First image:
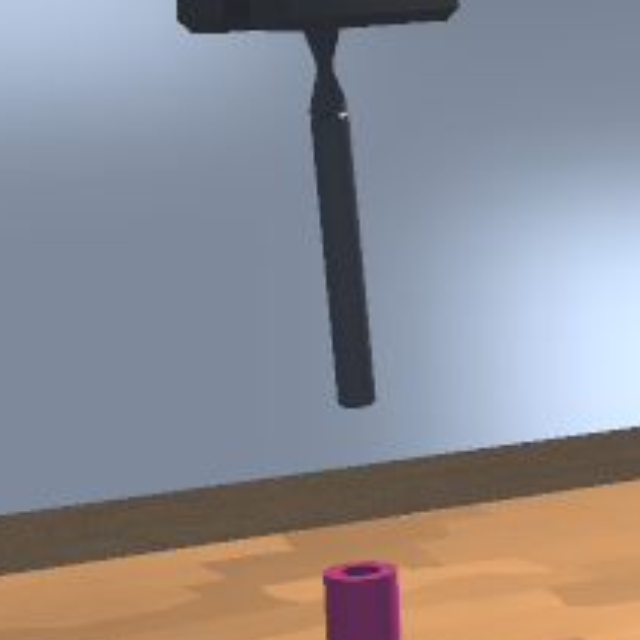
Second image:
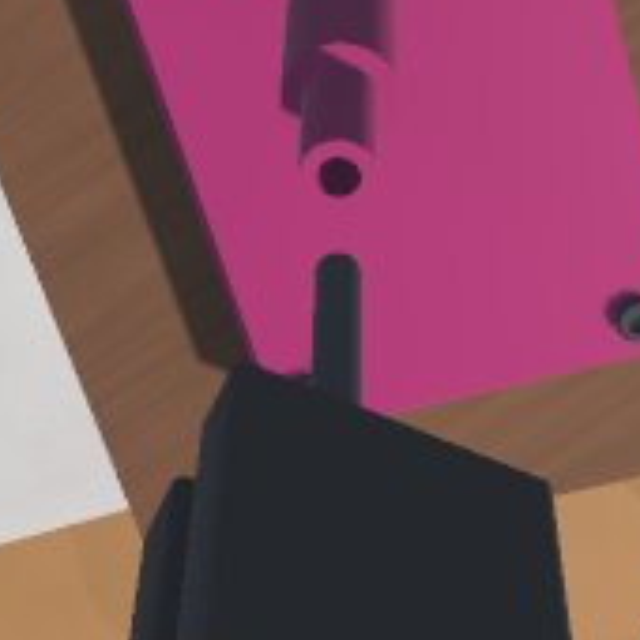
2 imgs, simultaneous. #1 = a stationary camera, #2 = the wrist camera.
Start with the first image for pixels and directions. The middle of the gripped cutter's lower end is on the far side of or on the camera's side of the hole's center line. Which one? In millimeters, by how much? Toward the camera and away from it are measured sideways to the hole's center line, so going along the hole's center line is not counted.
0 mm

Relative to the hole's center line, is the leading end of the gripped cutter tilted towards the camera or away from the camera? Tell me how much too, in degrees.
1 degree towards

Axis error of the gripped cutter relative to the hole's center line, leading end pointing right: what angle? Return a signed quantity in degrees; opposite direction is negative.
3

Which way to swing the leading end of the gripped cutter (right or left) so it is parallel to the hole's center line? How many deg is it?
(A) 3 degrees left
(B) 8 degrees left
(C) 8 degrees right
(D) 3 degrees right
A

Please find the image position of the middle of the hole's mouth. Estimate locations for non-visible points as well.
(360, 570)

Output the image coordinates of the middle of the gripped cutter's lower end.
(357, 405)

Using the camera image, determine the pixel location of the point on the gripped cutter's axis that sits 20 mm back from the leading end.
(336, 188)

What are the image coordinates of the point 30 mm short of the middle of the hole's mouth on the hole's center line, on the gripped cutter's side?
(344, 248)

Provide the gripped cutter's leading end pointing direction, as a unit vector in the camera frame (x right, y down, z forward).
[0.09, 0.99, 0.11]

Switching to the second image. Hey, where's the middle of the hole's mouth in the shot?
(338, 177)

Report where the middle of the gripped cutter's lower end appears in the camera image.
(338, 270)

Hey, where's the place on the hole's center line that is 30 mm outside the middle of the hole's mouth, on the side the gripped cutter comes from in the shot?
(334, 361)

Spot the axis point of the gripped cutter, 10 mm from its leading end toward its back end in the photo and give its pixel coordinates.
(336, 330)

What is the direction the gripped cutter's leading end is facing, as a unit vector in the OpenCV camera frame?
[0.04, -0.43, 0.90]

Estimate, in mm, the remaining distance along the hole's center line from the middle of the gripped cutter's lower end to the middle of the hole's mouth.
15 mm

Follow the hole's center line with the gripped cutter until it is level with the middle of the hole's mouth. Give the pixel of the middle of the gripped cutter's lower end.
(339, 182)

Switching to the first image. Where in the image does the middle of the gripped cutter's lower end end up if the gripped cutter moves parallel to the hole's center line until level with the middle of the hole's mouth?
(365, 570)
